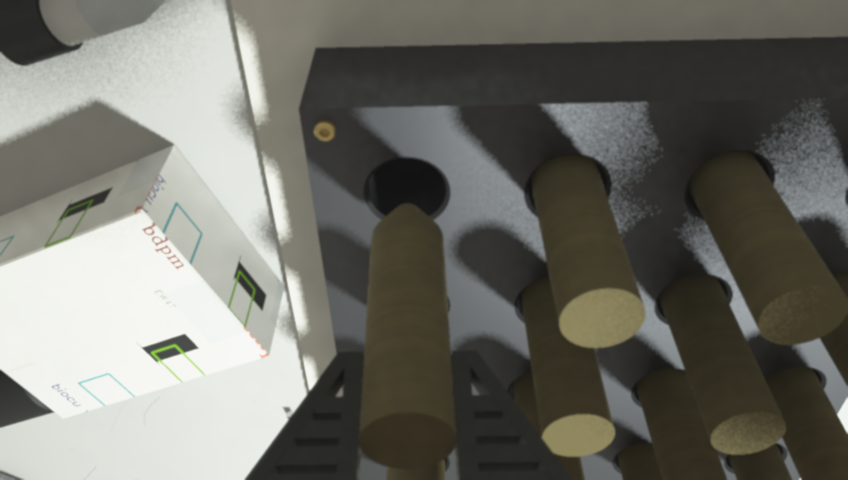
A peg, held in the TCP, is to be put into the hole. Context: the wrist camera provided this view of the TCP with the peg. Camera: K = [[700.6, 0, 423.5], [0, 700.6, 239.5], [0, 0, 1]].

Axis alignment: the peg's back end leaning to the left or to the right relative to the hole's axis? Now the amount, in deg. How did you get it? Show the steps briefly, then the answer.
Tip at (407, 213)
50 mm back along its center line: (407, 373)
If it were straight, that would be at (402, 373)
The difference has a component of 5.1 px to the right
At about 5.21 px/mm, that's 5.1 / 5.21 = 1.0 mm
Its back end leans asin(1.0 / 50) = 1° that way, so its tip points to the left
So: 1° right
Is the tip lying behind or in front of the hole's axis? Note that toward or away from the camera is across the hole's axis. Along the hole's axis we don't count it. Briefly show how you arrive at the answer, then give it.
Tip at (407, 213), hole at (407, 193)
Gap along the axis ≈ 4.9 mm
Pushed straight in, it lands at (407, 201)
Its miss has a component of 8.6 px away from the viewer
Scale that way ≈ 3.21 px/mm
Offset = 8.6 / 3.21 = 2.7 mm
So: Behind
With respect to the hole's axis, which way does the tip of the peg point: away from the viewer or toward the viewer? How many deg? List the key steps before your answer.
If it were straight, the peg would be seen about 38° from end-on
It's seen about 38° from end-on
Its back end leans 38 - 38 = 0°
So: 0°
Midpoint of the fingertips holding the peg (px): (407, 357)
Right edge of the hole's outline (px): (446, 194)
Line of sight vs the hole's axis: 36°
